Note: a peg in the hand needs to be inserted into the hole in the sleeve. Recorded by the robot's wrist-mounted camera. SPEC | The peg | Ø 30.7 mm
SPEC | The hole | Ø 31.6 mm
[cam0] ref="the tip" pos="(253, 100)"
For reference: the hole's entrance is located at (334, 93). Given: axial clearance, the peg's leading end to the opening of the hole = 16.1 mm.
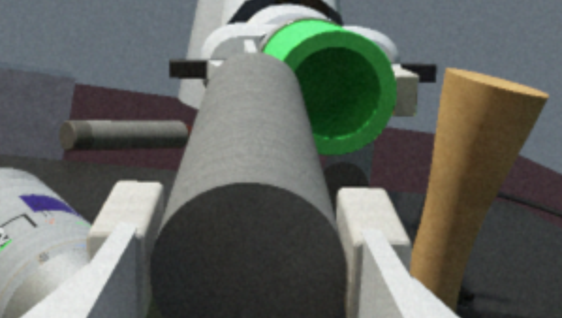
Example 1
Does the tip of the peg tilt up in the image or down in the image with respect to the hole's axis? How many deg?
up, 4°
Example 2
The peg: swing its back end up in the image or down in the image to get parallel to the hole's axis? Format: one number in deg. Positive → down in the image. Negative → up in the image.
-4
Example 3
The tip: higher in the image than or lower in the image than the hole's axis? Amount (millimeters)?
higher, 0.4 mm
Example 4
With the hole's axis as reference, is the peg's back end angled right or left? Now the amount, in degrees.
left, 4°
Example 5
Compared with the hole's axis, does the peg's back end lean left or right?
left
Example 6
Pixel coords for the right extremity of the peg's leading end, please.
(301, 100)
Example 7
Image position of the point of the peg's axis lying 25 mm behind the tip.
(252, 118)
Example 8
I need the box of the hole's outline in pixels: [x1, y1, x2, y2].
[288, 46, 380, 139]
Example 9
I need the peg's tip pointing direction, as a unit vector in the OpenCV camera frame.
[0.02, -0.31, 0.95]
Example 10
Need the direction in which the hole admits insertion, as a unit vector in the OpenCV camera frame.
[-0.05, -0.25, 0.97]
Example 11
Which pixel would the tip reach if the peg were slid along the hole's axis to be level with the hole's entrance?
(249, 93)
